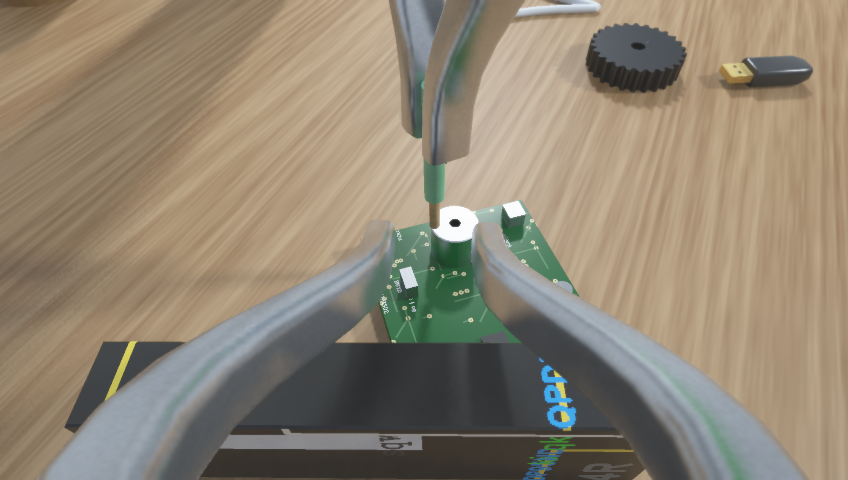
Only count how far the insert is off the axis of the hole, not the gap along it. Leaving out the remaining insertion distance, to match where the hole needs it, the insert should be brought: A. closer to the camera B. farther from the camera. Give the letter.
B

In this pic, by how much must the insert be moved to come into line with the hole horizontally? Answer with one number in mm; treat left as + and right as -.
-7.2 mm
